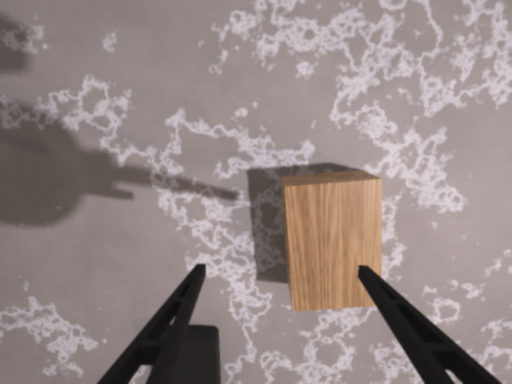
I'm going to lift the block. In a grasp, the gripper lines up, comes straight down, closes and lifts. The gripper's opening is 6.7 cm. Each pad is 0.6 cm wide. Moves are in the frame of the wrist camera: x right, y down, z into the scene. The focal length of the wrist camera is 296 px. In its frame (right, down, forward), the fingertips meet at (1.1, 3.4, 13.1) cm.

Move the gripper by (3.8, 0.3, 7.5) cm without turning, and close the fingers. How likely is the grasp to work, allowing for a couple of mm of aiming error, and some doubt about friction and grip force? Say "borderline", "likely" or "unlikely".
likely

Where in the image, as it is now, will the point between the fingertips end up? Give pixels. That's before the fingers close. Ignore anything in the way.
(327, 246)

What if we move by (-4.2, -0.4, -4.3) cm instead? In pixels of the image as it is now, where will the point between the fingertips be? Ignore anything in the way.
(152, 295)

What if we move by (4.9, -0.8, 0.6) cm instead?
(386, 249)

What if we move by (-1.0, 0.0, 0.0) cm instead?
(258, 270)

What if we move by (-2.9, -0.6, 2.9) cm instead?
(222, 245)

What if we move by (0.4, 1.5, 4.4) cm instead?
(281, 276)

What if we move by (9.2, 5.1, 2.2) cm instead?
(456, 356)

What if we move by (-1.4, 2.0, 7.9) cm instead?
(252, 268)
